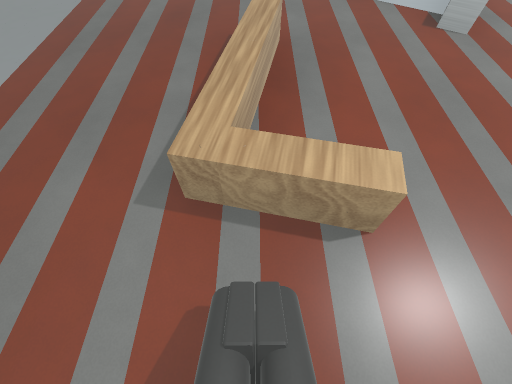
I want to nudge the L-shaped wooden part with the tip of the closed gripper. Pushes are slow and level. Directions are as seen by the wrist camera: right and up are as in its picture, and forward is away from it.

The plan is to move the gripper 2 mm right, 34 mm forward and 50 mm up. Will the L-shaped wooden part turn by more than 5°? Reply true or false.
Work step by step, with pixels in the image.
The push goes from (254, 310) to (259, 169).
In the image, it goes mostly up.
The center of mass is at (257, 99). Projected to the push's height, it's at (257, 106).
The push's line passes through the center of mass.
Pushing up, through the center of mass, slides it with almost no turn.
Answer: false
